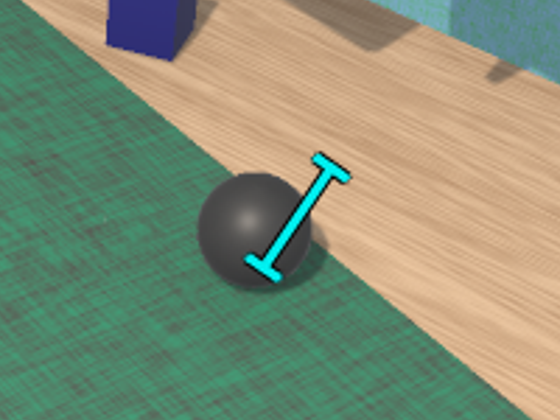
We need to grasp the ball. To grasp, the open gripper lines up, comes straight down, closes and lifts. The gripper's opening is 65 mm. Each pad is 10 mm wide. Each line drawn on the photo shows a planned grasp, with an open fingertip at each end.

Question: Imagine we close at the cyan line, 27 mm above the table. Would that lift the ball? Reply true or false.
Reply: false
